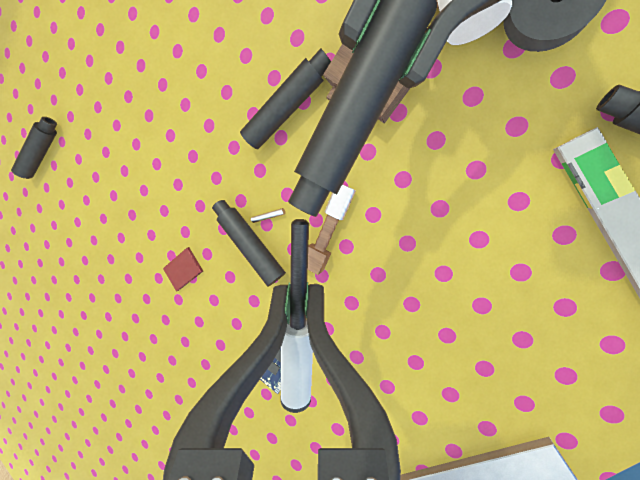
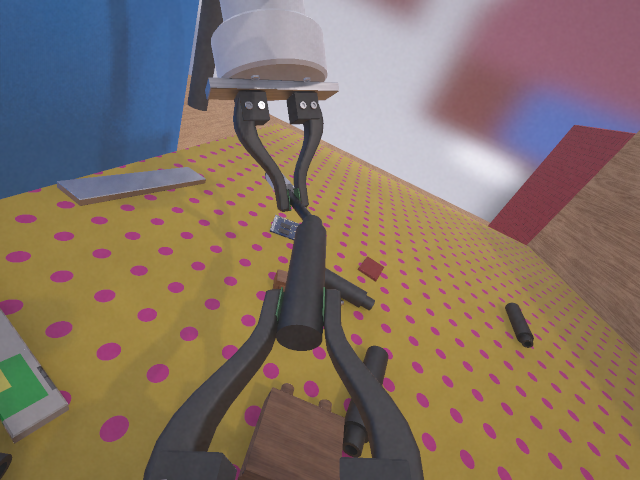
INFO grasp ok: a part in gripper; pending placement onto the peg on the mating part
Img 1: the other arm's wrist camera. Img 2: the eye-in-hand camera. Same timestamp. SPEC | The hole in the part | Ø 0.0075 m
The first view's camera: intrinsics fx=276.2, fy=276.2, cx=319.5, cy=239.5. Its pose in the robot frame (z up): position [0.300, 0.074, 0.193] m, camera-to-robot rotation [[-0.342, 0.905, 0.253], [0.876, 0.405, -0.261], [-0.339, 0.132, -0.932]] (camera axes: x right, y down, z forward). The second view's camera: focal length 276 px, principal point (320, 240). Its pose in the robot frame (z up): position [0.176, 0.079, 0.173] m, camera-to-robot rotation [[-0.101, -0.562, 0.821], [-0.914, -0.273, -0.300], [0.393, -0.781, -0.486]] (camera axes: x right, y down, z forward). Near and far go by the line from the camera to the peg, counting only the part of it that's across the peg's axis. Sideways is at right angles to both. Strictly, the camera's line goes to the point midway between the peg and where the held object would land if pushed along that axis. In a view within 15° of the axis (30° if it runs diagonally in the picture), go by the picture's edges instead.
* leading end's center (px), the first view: (302, 209)
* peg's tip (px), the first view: (300, 220)
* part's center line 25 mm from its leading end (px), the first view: (334, 147)
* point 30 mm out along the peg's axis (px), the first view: (302, 136)
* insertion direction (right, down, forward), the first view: [-0.05, 0.95, 0.30]
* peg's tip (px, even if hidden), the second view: (310, 221)
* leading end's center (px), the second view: (312, 223)
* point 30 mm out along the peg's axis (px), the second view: (331, 247)
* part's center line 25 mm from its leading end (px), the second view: (309, 249)
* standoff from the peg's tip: 5 mm
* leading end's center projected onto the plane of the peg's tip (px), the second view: (309, 219)
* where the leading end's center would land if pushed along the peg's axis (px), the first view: (301, 221)
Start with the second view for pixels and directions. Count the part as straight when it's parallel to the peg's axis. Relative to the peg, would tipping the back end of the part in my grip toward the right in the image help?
Yes
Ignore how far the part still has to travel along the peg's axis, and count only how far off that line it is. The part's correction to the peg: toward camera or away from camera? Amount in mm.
Away from camera, 2 mm.
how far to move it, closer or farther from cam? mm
farther, 2 mm
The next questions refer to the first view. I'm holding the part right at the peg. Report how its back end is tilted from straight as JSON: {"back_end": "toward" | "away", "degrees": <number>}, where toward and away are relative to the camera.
{"back_end": "away", "degrees": 5}
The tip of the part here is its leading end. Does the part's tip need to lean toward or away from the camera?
It needs to lean away from the camera.
